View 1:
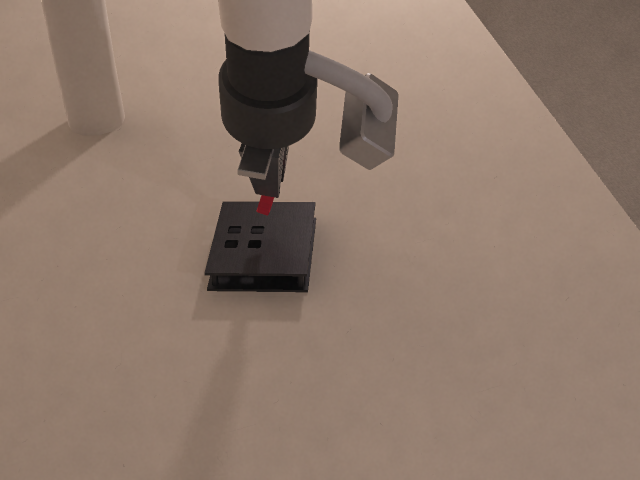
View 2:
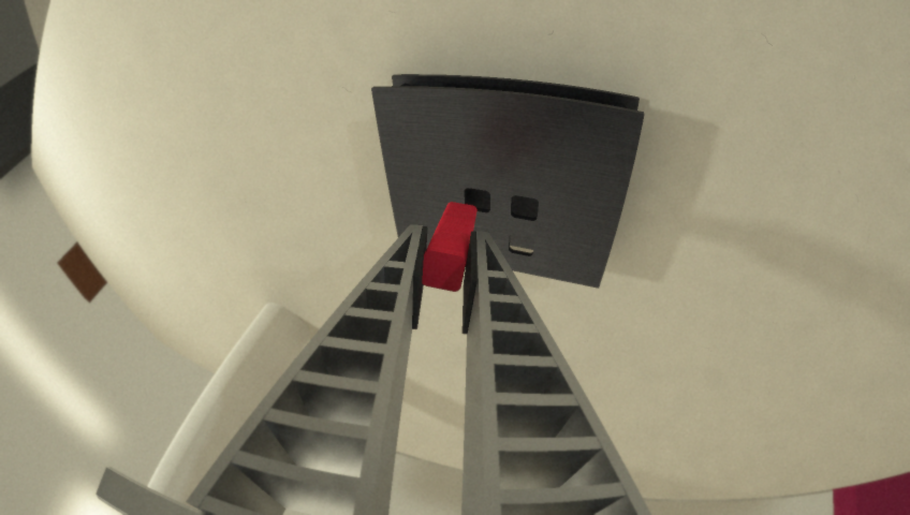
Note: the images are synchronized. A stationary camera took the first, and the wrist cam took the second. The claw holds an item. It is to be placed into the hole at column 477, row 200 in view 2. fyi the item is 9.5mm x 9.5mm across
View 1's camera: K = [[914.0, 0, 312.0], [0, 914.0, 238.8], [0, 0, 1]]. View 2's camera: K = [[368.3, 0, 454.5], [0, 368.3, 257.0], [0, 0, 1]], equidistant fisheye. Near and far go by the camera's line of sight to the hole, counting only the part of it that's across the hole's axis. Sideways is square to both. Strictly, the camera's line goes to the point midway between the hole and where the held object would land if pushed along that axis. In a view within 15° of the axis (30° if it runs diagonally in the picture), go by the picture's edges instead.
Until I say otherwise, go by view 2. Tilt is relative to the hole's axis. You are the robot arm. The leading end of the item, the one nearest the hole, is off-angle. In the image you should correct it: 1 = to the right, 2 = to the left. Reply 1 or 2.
1

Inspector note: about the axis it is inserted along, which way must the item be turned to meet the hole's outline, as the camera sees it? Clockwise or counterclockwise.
counterclockwise

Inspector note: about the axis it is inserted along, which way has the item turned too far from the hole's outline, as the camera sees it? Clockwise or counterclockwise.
clockwise

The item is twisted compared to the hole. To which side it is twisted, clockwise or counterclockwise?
Clockwise

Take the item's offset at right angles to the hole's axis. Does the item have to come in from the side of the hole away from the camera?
No

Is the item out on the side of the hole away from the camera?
No

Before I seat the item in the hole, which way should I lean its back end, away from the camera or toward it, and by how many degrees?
Away from the camera, by 21 degrees.
